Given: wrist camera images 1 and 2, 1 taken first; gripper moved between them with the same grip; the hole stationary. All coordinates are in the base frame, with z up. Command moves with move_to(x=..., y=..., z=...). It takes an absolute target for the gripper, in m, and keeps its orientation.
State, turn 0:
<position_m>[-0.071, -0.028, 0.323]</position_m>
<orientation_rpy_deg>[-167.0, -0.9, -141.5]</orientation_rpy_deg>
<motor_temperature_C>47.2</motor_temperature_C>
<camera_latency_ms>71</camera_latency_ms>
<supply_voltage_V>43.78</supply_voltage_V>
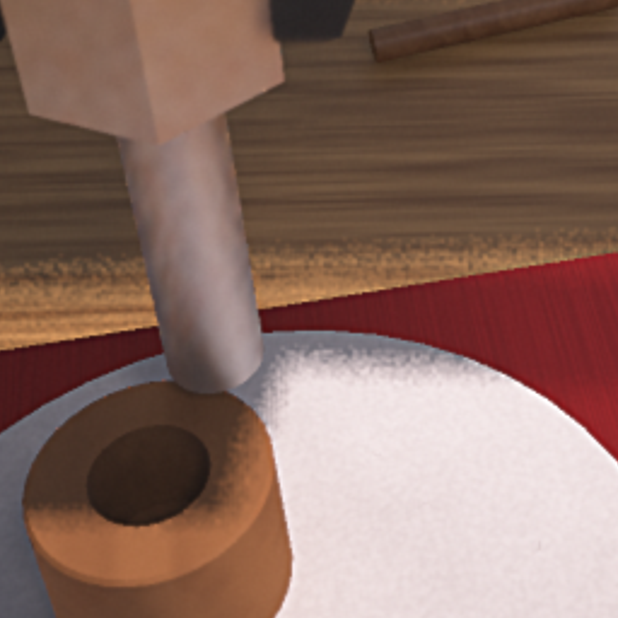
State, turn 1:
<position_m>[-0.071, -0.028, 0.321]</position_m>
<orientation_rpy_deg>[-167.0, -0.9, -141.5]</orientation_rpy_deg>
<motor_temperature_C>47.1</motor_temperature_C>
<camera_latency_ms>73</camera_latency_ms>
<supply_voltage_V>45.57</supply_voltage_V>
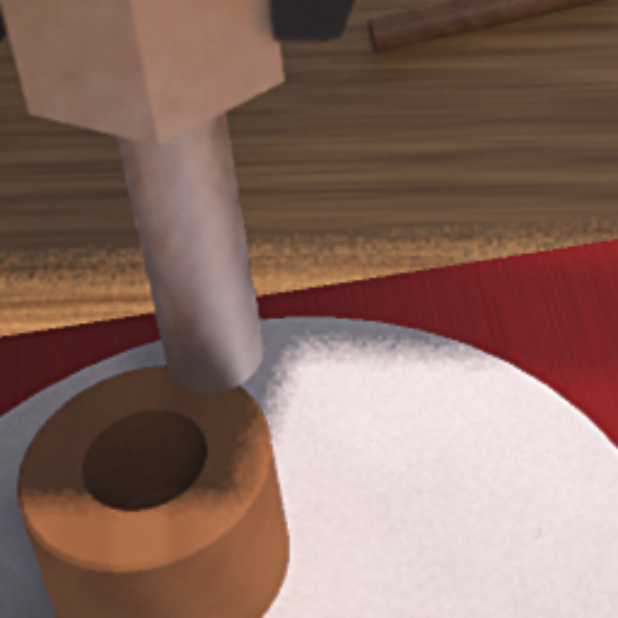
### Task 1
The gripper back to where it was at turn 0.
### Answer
move_to(x=-0.071, y=-0.028, z=0.323)
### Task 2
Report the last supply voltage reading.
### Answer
45.57 V
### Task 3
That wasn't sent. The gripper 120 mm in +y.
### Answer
move_to(x=-0.071, y=0.092, z=0.321)
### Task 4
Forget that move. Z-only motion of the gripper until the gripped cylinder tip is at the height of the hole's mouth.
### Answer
move_to(x=-0.071, y=-0.028, z=0.321)
